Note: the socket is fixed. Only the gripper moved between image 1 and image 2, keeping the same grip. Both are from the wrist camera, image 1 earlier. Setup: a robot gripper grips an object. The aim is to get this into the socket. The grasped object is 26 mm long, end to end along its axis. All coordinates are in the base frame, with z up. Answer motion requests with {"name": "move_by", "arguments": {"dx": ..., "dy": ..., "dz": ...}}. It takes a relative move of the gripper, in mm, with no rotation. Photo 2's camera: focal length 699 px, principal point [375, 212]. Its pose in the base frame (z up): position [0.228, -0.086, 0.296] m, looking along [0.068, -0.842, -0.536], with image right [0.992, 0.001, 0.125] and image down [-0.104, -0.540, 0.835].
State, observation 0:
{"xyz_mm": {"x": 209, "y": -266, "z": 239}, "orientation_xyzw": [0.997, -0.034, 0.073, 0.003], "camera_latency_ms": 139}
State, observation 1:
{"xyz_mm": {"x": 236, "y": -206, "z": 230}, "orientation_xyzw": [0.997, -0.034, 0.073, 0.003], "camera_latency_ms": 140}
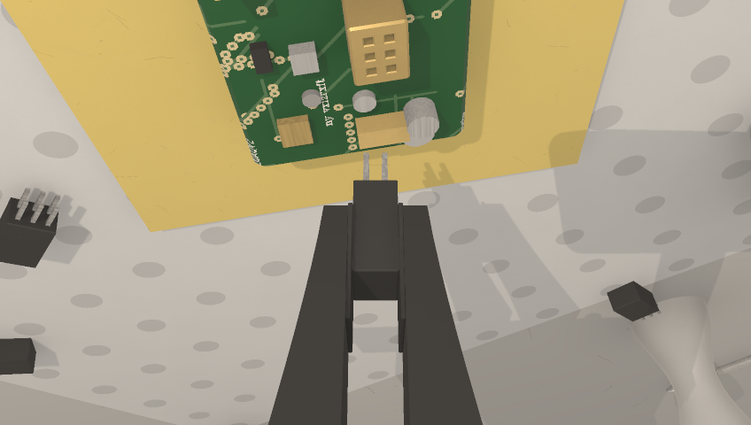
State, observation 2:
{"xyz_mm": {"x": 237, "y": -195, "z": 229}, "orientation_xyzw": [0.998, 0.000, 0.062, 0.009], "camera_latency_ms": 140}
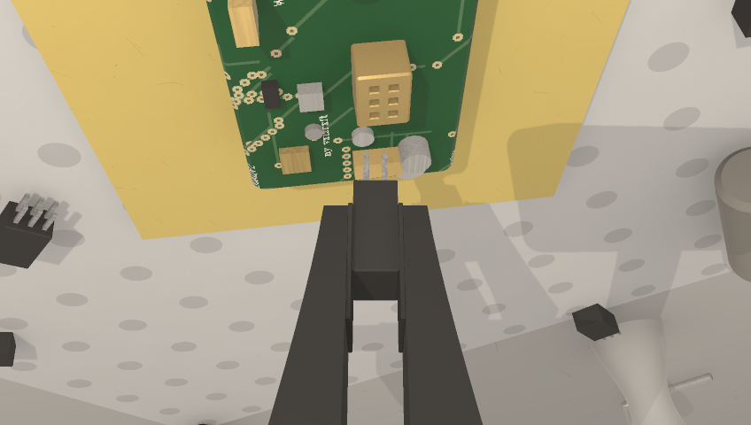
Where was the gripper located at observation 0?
{"x": 209, "y": -266, "z": 239}
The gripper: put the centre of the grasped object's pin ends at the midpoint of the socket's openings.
{"name": "move_by", "arguments": {"dx": 2, "dy": 13, "dz": -5}}
